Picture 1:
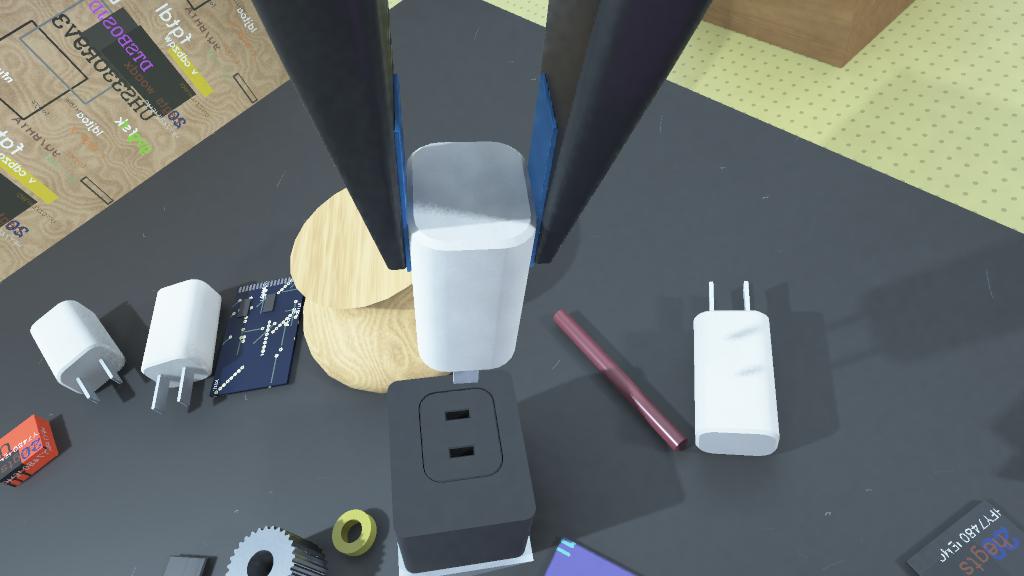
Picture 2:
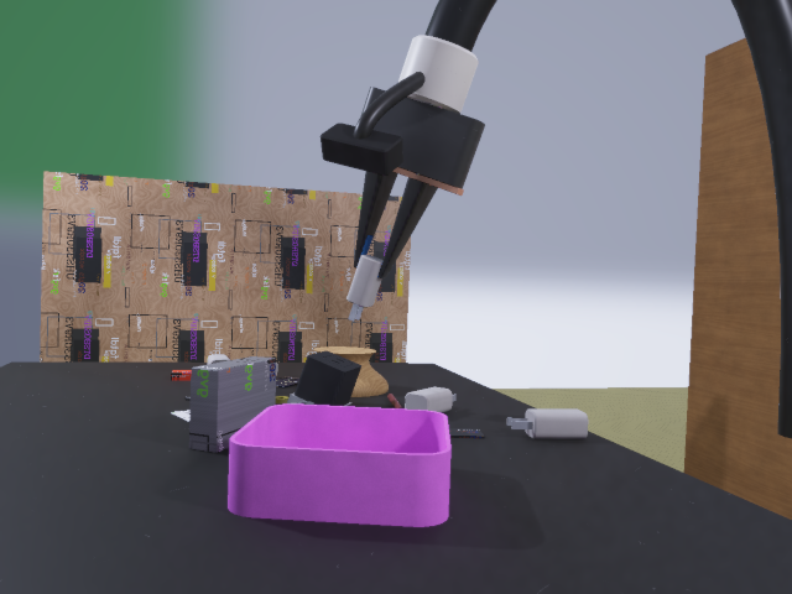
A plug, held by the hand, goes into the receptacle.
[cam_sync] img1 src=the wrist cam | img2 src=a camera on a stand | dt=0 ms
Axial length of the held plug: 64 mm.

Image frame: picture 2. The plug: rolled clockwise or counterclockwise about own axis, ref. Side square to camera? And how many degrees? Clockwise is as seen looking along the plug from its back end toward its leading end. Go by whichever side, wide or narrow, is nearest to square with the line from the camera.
Hard to tell from this view: somewhere between 49° clockwise and 9° clockwise. I'd look again from closer, or from another side.

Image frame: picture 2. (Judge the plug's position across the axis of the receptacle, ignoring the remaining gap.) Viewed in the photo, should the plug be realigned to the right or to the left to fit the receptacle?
Left

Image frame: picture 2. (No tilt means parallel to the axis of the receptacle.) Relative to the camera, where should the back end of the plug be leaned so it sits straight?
Away from the camera

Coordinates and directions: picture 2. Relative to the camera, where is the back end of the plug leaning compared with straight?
Toward the camera

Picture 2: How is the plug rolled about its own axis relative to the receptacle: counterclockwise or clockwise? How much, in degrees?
clockwise, 3°

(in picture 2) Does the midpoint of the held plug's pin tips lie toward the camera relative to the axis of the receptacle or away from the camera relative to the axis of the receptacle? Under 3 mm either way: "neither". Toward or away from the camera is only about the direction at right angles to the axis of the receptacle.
neither
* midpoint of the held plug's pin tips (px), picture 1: (463, 359)
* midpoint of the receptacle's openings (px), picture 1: (459, 432)
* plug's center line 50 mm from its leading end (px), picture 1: (468, 238)
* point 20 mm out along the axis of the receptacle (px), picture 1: (459, 402)
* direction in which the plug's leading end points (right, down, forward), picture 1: [-0.08, 0.57, 0.82]
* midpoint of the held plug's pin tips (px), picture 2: (353, 320)
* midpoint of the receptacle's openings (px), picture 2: (338, 360)
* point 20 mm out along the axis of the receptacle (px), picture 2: (344, 342)
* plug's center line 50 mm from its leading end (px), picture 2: (370, 272)
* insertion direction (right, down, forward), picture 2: [-0.33, 0.94, 0.12]
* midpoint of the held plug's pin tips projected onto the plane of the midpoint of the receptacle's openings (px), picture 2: (339, 361)
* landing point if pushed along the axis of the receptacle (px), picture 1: (464, 431)
